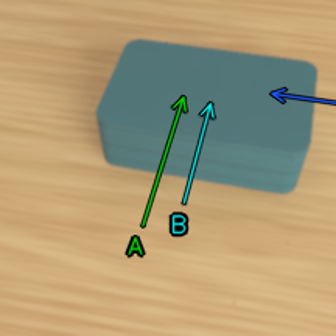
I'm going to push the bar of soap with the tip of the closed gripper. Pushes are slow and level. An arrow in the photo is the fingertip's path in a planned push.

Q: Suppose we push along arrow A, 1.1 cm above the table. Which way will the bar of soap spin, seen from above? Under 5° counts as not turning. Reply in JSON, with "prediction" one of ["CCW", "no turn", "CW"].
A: {"prediction": "CW"}
